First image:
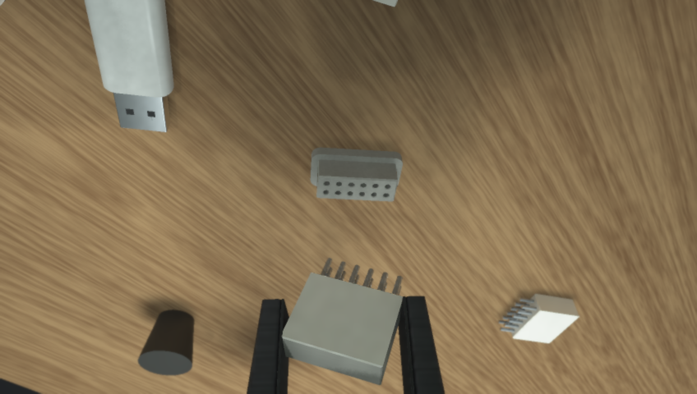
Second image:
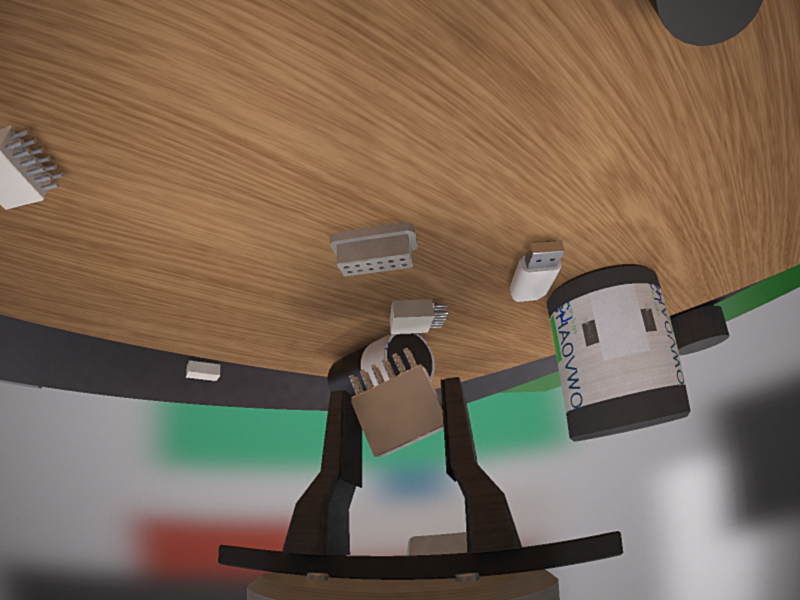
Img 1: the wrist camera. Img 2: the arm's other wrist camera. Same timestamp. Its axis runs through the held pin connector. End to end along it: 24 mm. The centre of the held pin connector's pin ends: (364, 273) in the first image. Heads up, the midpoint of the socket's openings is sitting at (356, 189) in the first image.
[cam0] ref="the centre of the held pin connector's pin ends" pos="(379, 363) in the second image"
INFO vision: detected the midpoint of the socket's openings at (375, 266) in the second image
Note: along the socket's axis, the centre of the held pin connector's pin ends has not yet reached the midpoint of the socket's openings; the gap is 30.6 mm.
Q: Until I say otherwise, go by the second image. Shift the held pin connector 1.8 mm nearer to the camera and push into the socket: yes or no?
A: No. Tilt the held pin connector's tail end 19 degrees to the left and 4 degrees further from the camera, pivoting on its leading end. Roll it 6 degrees clockwise, as seen from its tail end. Then make that move, and slide it straight in.

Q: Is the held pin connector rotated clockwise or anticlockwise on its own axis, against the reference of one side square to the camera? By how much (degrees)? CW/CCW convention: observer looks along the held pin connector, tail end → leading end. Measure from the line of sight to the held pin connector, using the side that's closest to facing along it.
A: 10 degrees anticlockwise
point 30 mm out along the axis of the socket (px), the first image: (361, 274)
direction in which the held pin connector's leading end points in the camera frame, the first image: [0.31, -0.65, 0.69]
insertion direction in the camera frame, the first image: [-0.02, -0.71, 0.71]
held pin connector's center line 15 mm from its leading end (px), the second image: (400, 410)
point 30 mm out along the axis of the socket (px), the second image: (380, 360)
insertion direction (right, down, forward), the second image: [-0.07, -0.92, 0.39]
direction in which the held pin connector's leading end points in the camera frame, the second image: [-0.40, -0.83, 0.40]
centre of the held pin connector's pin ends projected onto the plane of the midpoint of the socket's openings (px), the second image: (374, 269)
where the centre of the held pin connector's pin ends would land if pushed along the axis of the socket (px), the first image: (359, 185)

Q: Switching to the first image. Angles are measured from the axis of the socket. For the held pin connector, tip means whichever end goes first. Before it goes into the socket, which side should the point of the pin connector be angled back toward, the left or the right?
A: It should be angled back toward the left.

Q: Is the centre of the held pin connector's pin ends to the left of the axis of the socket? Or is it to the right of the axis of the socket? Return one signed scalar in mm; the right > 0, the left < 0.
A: 0.8
